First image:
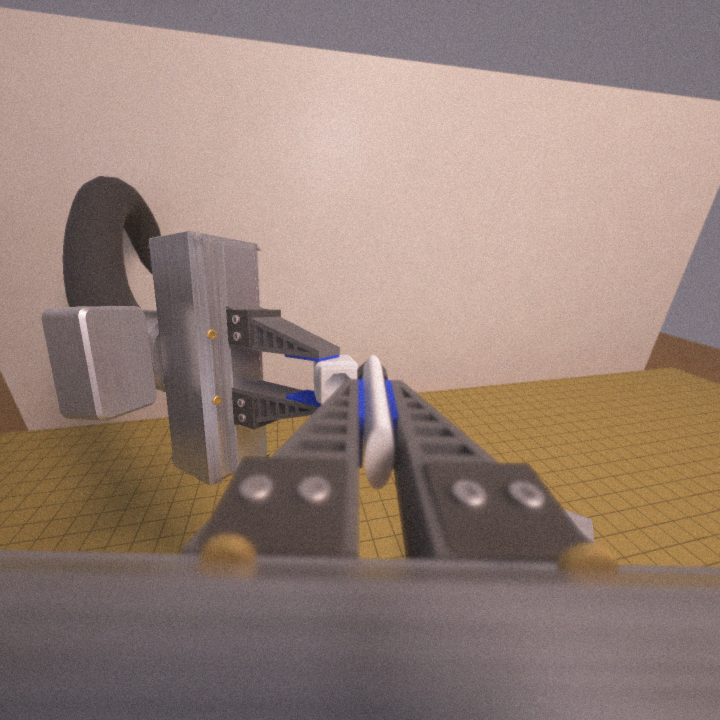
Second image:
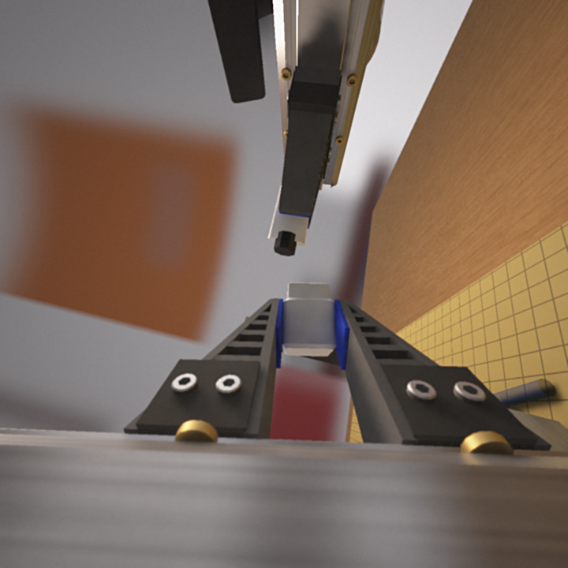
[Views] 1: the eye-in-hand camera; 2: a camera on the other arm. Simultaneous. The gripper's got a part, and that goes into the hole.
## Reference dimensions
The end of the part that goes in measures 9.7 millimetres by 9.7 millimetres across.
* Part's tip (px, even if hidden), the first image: (371, 374)
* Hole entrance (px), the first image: (339, 386)
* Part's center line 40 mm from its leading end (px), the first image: (377, 442)
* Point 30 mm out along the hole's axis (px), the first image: (351, 411)
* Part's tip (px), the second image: (284, 252)
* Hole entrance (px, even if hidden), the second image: (307, 290)
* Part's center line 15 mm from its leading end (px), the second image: (290, 222)
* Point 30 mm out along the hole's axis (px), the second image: (306, 227)
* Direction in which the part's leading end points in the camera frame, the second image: [-0.19, 0.96, -0.20]
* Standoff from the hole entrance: 22.2 mm
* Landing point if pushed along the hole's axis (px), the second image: (282, 297)
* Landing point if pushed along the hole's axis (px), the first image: (358, 361)
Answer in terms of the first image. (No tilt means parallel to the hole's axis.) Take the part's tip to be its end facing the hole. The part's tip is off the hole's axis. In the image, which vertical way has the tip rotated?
Up
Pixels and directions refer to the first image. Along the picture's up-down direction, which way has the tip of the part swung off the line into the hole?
Upward
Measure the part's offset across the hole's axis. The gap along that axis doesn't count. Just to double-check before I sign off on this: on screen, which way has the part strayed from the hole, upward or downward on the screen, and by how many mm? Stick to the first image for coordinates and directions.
Upward, 9.9 mm
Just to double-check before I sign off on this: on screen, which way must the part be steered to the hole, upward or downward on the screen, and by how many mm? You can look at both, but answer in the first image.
Downward, 9.9 mm
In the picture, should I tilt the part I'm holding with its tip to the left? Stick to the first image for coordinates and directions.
Yes
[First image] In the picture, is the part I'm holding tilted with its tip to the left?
No
